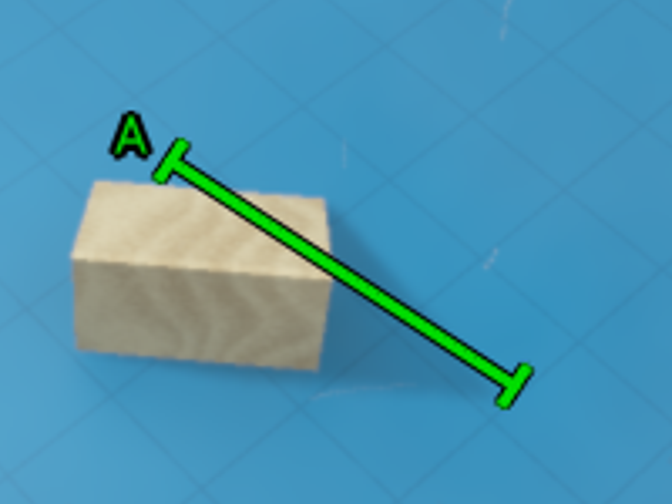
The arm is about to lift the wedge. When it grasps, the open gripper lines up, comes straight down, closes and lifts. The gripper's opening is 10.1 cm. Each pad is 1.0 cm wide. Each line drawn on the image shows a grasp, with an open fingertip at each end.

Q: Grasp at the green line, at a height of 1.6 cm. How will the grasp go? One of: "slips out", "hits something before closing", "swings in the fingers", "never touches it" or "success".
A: slips out
